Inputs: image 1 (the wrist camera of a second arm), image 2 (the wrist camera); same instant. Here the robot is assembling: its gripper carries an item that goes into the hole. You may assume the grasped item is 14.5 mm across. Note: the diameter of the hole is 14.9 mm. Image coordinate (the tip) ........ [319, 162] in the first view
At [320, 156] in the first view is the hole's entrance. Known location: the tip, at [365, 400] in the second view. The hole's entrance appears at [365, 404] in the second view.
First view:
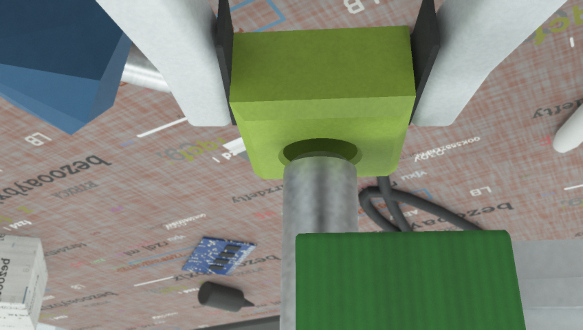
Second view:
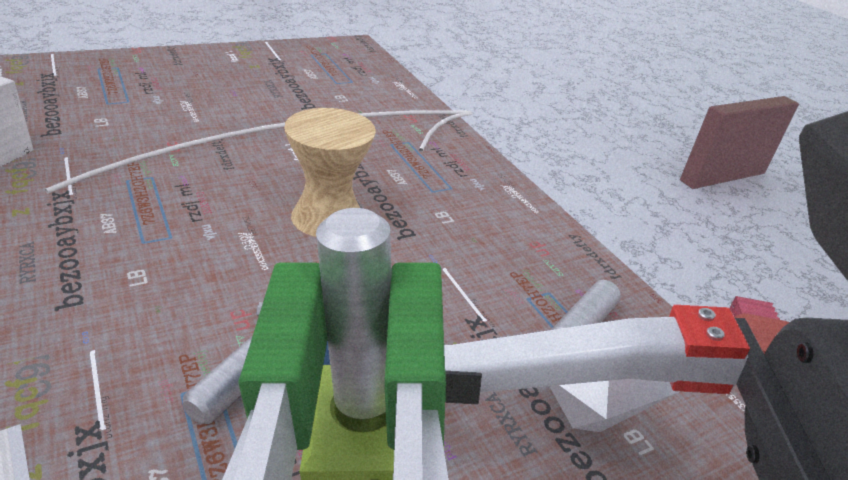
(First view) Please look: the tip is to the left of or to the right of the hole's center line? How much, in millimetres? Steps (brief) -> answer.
Tip at [319, 162], hole at [320, 156]
Gap along the axis ≈ 1.2 mm
Pushed straight in, it lands at [319, 156]
Its miss has a component of 0.5 px to the left
Scale that way ≈ 5.0 px/mm
Offset = 0.5 / 5.0 = 0.1 mm
Answer: Left, 0.1 mm
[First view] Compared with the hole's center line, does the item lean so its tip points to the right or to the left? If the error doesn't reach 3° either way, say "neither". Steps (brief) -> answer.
Tip at [319, 162]
10 mm back along its center line: [320, 209]
If it were straight, that would be at [320, 209]
The difference has a component of 0.7 px to the left
At about 5.22 px/mm, that's 0.7 / 5.22 = 0.1 mm
Its rear end leans asin(0.1 / 10) = 1° that way, so its tip points to the right
Answer: neither
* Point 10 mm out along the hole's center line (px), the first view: [321, 204]
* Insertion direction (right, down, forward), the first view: [0.00, -0.91, 0.40]
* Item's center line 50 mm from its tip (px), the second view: [352, 224]
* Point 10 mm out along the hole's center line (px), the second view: [363, 375]
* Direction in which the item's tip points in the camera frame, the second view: [0.00, 0.83, 0.56]
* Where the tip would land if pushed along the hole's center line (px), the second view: [365, 403]
